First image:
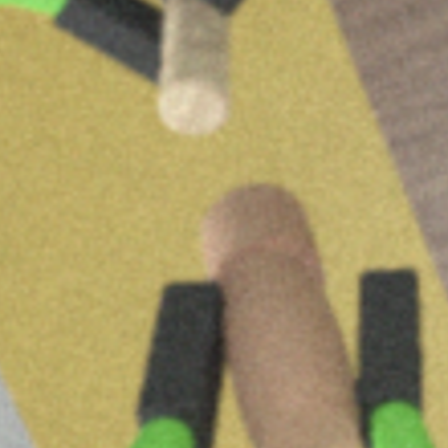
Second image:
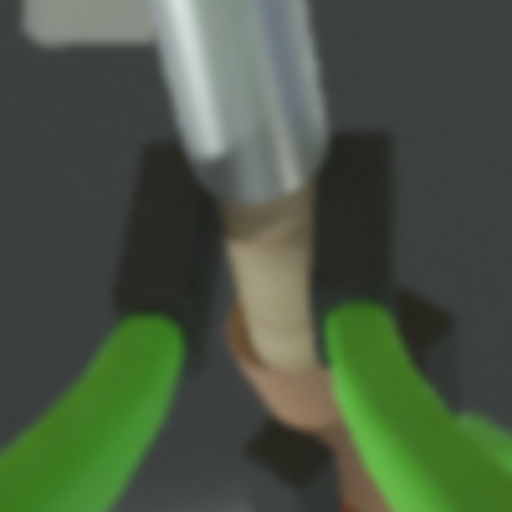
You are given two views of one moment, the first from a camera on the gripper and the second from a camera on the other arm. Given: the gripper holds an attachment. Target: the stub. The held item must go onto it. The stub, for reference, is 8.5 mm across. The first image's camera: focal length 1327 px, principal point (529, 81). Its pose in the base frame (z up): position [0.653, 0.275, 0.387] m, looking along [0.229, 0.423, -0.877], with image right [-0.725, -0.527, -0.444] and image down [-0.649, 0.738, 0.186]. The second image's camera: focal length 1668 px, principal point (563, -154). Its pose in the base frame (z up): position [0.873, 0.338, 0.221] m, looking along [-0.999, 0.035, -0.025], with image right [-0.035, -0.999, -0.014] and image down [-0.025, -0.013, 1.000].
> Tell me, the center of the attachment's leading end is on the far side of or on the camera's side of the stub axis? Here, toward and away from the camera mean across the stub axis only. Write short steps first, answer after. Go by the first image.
The first image: leading end at (254, 228), stub at (194, 111)
The second image: leading end at (285, 313), stub at (300, 334)
Let g be the gap along the axis, d the offset away from the first image's camera, and s the offset to the right in the first image
s ≈ 7.2 mm
In the first image it looks 13.8 mm out along the axis: 0.6 g + 0.8 d - 0.03 s = 13.8
In the second image it looks -2.4 mm out along the axis: 0.54 g - 0.58 d - 0.61 s = -2.4
Solving: g = 12.5 mm, d = 8.2 mm
=> Far side
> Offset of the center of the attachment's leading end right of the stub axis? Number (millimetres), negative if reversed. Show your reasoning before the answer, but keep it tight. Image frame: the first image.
Leading end at (254, 228), stub at (194, 111)
Gap along the axis ≈ 12.4 mm
Pushed straight on, it lands at (253, 162)
Its miss has a component of 59.3 px right
Scale that way ≈ 8.21 px/mm
Offset = 59.3 / 8.21 = 7.2 mm
=> 7.2
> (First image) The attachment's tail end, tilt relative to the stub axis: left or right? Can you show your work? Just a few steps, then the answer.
Leading end at (254, 228)
30 mm back along its center line: (295, 385)
If it were straight, that would be at (258, 425)
The difference has a component of 35.2 px right
At about 10.05 px/mm, that's 35.2 / 10.05 = 3.5 mm
Its tail end leans asin(3.5 / 30) = 7° that way, so its leading end points left
=> Right
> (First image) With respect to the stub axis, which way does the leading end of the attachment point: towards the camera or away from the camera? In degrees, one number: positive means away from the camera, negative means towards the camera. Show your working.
Leading end at (254, 228)
30 mm back along its center line: (295, 385)
If it were straight, that would be at (258, 425)
The difference has a component of 33.5 px towards the camera
At about 6.68 px/mm, that's 33.5 / 6.68 = 5.0 mm
Its tail end leans asin(5.0 / 30) = 10° that way, so its leading end points away from the camera
=> 10
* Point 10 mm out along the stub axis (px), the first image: (192, 162)
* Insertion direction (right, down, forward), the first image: [-0.18, -0.58, 0.79]
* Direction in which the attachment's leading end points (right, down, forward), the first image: [-0.31, -0.43, 0.85]
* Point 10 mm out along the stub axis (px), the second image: (312, 390)
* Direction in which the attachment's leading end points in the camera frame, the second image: [-0.22, -0.71, -0.68]
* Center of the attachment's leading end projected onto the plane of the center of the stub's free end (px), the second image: (270, 243)
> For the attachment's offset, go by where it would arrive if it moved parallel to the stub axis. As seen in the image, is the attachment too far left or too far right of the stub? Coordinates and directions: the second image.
Too far left
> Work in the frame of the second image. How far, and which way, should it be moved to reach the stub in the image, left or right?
0.9 mm right
